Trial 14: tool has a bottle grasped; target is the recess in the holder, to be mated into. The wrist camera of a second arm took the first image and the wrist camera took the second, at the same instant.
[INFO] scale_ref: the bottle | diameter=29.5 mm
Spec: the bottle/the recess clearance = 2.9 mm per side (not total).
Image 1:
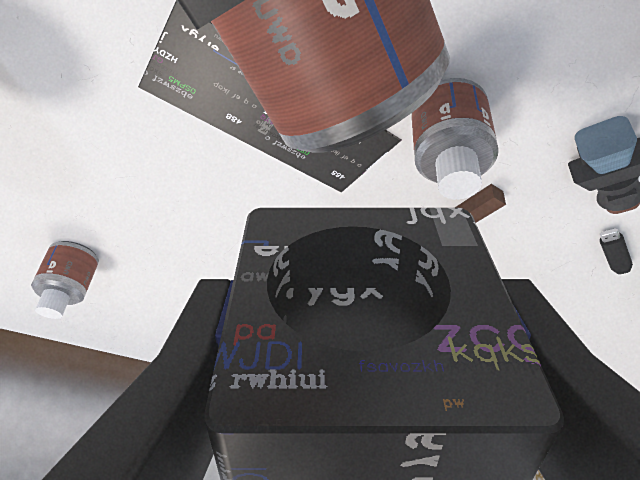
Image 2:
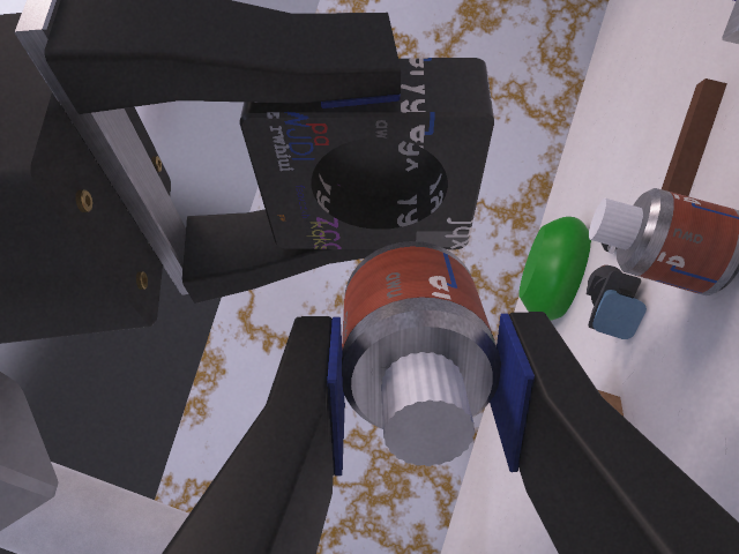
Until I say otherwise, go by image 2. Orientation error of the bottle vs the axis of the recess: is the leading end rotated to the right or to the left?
Left

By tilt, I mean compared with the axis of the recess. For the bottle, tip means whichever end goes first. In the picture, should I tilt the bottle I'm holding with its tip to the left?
No

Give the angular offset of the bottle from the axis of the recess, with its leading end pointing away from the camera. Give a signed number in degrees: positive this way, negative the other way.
28

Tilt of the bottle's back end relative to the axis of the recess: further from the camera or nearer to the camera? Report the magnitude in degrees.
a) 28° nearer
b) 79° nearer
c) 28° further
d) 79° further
a

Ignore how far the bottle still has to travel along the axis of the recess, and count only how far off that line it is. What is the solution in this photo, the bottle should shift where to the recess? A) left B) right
A

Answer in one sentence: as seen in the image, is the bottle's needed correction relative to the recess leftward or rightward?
Its needed correction is leftward.

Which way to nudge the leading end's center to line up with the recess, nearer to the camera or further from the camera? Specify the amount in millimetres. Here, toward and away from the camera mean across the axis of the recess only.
Nearer, 0.5 mm
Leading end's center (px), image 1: x=366, y=106
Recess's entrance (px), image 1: x=357, y=279
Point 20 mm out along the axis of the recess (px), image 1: x=363, y=191
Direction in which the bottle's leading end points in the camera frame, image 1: [0.47, 0.73, 0.50]
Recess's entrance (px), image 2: x=379, y=188
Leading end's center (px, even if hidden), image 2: x=409, y=295
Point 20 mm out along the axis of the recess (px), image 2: x=378, y=251
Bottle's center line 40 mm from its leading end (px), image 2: x=427, y=423
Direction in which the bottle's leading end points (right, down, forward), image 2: [-0.01, -0.50, 0.87]
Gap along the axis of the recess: 31.8 mm
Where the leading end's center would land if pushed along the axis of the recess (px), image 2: x=407, y=189
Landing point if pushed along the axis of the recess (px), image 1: x=357, y=255

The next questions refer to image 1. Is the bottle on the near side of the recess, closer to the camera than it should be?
No
